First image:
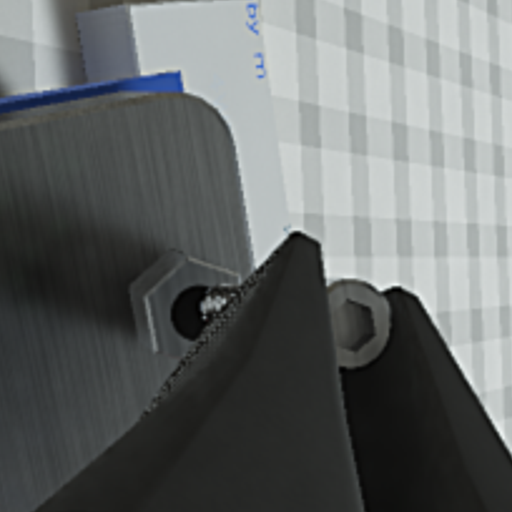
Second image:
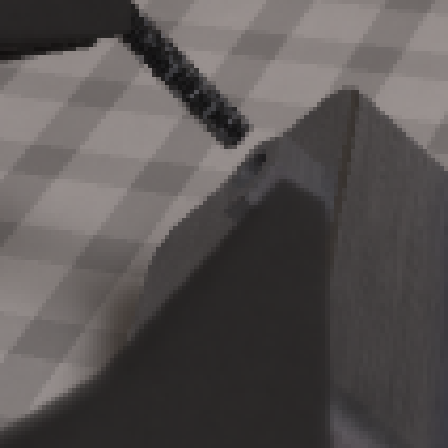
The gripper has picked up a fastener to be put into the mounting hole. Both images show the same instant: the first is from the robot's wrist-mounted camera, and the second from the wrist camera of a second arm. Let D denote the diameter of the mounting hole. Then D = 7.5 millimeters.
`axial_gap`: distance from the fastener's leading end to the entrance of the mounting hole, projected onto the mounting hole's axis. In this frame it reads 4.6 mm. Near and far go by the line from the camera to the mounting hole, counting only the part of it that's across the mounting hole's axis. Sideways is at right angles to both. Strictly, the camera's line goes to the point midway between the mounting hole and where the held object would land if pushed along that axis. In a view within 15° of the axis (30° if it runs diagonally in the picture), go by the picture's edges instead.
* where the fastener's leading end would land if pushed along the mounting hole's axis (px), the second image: (261, 157)
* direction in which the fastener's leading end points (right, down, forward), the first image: [-0.32, -0.04, 0.95]
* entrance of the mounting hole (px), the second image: (250, 169)
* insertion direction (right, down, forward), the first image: [-0.30, -0.15, 0.94]
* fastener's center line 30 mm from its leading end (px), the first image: (313, 320)
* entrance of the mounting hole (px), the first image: (198, 313)
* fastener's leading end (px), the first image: (223, 306)
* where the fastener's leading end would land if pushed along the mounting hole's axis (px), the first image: (212, 300)
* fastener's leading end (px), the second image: (239, 138)
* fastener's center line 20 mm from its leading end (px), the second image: (148, 43)
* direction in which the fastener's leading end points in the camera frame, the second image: [0.67, 0.66, 0.34]
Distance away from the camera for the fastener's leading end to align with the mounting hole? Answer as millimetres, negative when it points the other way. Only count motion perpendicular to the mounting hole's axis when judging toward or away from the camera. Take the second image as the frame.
0.1
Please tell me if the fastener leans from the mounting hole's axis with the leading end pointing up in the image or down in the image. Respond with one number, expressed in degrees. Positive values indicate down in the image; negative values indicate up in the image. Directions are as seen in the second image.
5
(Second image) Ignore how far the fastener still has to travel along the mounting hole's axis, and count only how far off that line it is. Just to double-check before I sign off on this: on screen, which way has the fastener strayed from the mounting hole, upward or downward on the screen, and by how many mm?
Upward, 2.6 mm
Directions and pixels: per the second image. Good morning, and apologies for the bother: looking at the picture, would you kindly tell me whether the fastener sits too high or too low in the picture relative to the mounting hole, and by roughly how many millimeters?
Too high, by 2.6 mm
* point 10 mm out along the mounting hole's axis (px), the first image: (220, 326)
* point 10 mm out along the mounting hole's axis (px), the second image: (202, 128)
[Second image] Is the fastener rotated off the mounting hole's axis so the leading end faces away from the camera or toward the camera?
toward
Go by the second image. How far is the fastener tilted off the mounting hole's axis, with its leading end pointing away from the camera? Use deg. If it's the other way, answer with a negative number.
-4
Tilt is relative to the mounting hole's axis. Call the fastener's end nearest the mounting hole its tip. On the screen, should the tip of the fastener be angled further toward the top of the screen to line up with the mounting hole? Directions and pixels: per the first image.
Yes
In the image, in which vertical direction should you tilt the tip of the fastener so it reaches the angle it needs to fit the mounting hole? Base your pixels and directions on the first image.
Up
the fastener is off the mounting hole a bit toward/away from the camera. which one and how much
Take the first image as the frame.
away, 0.9 mm
